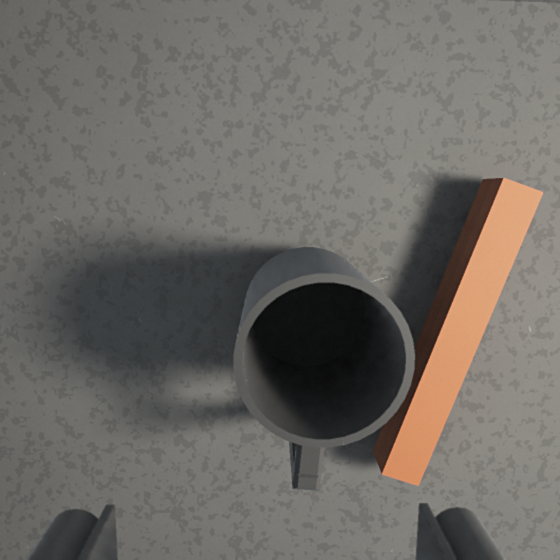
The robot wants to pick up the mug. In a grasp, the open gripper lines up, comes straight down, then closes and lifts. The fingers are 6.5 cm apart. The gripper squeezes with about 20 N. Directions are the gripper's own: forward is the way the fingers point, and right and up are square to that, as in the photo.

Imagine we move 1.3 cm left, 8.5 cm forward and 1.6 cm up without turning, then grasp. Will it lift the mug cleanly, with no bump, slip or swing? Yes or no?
No
